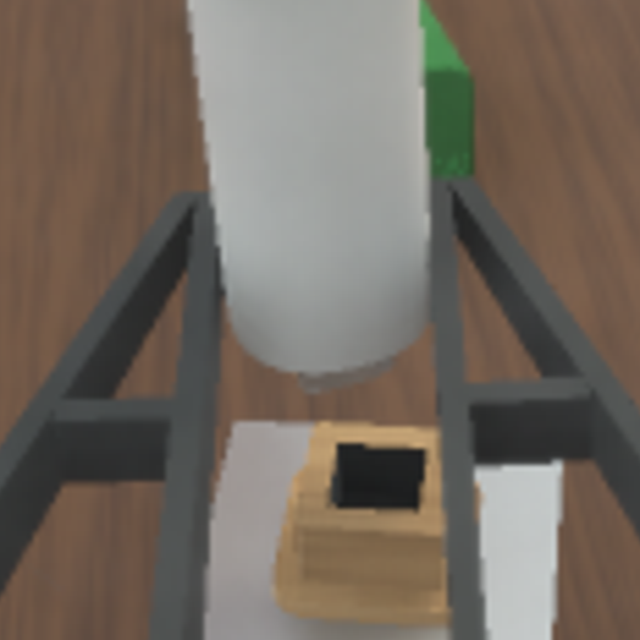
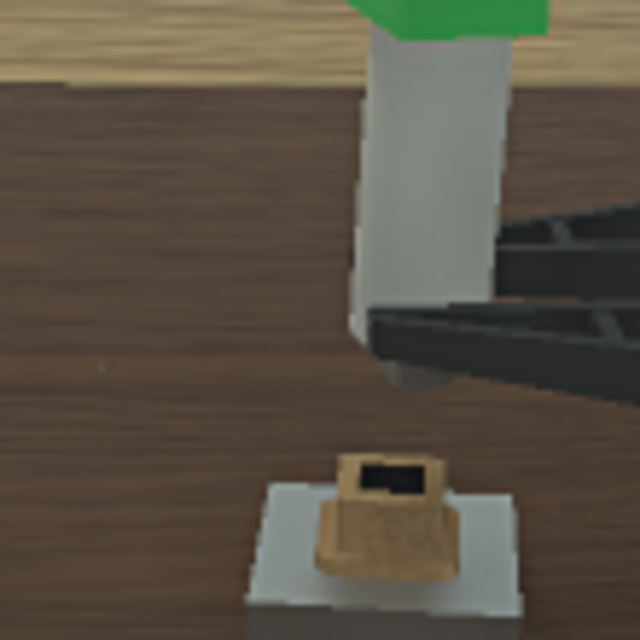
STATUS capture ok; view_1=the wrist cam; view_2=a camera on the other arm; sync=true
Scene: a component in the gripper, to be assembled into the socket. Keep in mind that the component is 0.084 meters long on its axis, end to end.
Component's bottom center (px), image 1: (334, 363)
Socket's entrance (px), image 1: (378, 477)
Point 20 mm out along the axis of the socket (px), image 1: (373, 277)
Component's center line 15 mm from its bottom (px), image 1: (320, 198)
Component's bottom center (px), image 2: (414, 379)
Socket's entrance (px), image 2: (391, 478)
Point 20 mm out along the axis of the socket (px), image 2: (402, 309)
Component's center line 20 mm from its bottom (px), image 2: (428, 202)
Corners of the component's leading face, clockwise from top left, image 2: (381, 372), (427, 366), (447, 387), (401, 393)
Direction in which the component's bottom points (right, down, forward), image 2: [-0.07, 0.97, 0.22]
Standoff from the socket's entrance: 13.2 mm
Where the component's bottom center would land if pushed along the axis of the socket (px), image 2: (407, 490)
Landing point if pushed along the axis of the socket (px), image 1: (339, 490)

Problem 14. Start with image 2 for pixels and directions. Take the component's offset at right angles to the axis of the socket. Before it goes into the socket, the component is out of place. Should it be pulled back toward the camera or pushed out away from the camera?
Pushed out

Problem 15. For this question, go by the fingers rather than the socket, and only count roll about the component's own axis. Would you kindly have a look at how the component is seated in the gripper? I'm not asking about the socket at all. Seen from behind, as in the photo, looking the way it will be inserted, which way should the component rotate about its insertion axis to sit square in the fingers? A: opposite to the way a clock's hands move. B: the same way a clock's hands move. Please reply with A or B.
B

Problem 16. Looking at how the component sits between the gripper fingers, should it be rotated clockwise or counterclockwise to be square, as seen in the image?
Clockwise

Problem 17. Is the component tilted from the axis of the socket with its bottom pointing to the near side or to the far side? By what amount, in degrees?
Far side, 2 degrees

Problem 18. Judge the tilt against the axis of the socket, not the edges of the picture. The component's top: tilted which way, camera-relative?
Toward the camera.

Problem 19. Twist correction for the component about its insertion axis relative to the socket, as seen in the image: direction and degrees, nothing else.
clockwise 24°

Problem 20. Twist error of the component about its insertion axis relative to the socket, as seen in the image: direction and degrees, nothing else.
counterclockwise 24°

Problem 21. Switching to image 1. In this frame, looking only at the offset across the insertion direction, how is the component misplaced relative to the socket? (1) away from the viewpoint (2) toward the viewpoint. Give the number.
2
